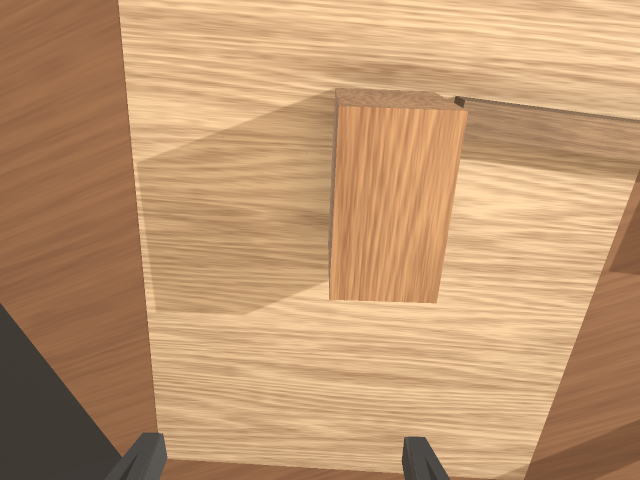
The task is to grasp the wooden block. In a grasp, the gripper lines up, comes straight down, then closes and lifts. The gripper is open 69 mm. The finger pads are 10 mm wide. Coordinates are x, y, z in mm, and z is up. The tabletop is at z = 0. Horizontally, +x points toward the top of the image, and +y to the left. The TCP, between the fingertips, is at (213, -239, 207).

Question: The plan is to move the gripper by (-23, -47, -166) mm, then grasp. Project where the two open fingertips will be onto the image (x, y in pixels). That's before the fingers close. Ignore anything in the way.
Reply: (325, 259) and (433, 260)

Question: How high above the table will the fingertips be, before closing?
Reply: 42 mm

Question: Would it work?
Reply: Yes.
